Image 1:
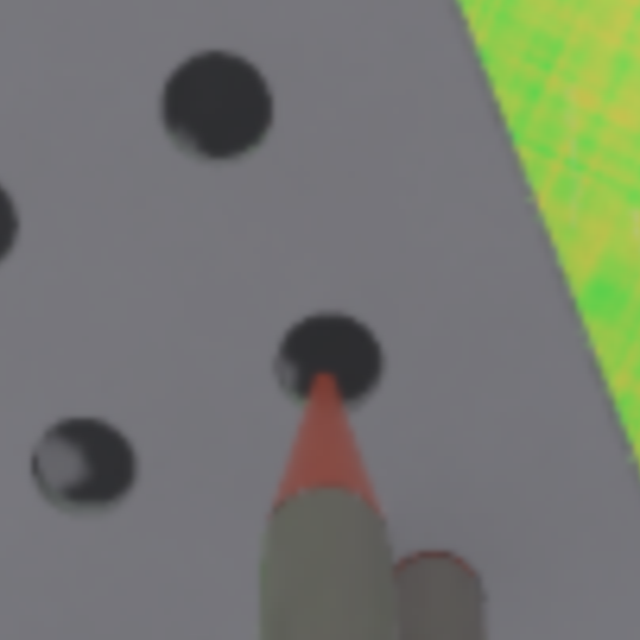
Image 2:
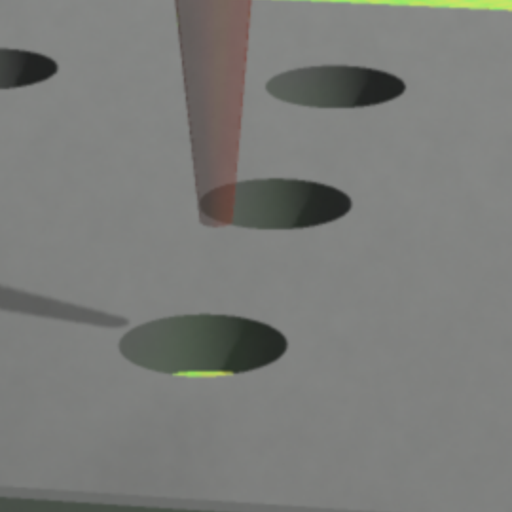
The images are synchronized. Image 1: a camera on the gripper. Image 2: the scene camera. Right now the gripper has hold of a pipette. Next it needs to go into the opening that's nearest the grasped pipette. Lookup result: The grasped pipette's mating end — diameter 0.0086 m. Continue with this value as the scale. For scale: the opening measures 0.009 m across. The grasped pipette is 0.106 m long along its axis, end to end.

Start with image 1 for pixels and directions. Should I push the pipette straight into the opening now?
Not yet. Move the pipette 1 mm farther from the camera. Then push it straight in.
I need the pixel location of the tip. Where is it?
(324,382)
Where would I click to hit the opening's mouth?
(329,365)
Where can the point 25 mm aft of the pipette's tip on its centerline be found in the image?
(325,483)
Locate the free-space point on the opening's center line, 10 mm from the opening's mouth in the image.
(329,401)
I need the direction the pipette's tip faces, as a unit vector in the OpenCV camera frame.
[-0.01, -0.45, 0.89]
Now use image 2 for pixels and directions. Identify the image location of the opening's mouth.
(203,344)
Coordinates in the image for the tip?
(216,221)
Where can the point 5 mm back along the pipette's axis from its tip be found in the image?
(214,131)
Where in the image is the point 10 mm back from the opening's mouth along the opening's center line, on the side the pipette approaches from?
(201,166)
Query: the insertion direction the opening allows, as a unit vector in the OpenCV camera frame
[0.00, 0.91, 0.40]
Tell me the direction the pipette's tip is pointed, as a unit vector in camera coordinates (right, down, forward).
[0.00, 0.91, 0.41]
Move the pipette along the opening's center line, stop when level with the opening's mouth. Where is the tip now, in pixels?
(217,344)
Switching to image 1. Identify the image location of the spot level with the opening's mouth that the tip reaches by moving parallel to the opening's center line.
(324,358)
